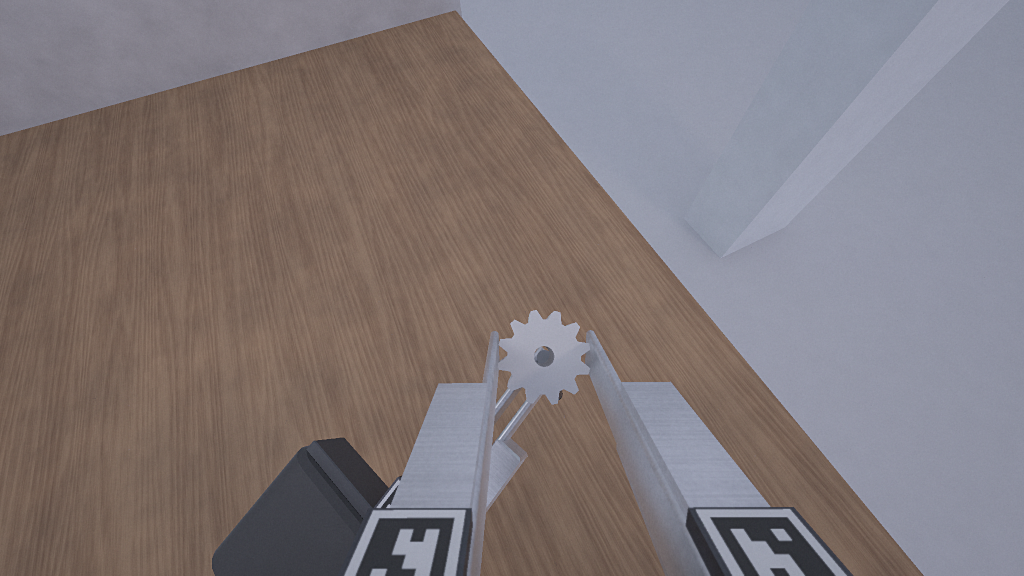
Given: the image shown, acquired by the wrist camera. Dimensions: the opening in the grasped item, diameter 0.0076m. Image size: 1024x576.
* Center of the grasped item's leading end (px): (540, 354)
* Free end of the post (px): (544, 357)
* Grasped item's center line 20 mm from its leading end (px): (544, 356)
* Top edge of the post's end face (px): (544, 349)
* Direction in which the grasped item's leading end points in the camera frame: [0.01, 0.14, 0.99]
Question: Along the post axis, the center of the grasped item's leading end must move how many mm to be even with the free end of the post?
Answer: Hard to tell when looking along the axis: roughly 0 to 9 mm. A look from the side would help.
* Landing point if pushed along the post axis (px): (541, 357)
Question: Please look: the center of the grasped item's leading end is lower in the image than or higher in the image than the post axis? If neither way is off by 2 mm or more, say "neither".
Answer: neither
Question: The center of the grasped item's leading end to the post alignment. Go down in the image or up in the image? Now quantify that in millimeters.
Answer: 0 mm
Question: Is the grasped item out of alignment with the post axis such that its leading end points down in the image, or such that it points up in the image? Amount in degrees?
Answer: Up, 13°
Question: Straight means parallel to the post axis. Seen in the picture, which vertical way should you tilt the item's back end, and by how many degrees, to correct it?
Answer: Up, 13°
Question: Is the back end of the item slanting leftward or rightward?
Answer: It slants rightward.
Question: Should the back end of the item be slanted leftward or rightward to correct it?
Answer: It should be slanted leftward.
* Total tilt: 15°
